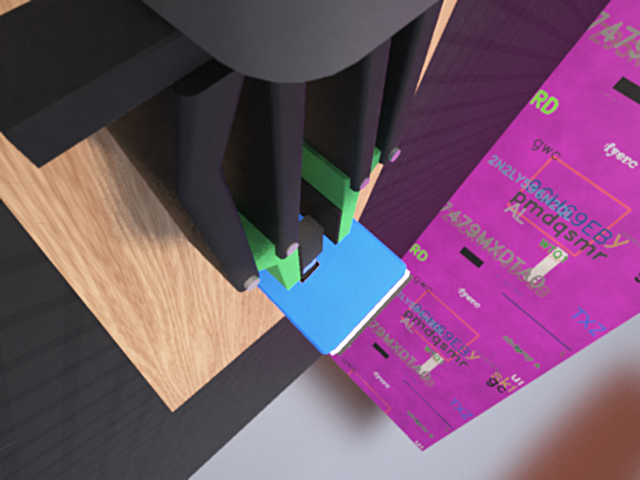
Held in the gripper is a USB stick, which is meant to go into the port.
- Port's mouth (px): [307, 270]
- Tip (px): [303, 267]
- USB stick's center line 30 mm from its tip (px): [301, 240]
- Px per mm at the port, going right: 2.0
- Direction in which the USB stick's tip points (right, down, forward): [-0.01, 0.42, 0.91]
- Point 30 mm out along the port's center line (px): [291, 261]
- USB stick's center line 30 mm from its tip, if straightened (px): [286, 258]
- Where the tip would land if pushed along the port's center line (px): [307, 269]
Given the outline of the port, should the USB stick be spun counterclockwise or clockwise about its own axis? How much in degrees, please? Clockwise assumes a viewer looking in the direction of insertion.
Clockwise, 1.2°
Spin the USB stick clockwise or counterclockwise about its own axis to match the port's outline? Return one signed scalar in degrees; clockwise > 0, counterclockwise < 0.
1.2
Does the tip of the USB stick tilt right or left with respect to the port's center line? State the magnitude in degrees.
Left, 11.5°
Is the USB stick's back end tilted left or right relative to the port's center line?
Right
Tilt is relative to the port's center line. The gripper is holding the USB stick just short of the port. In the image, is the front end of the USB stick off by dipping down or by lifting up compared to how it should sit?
down
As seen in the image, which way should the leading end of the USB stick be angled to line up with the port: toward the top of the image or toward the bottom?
top
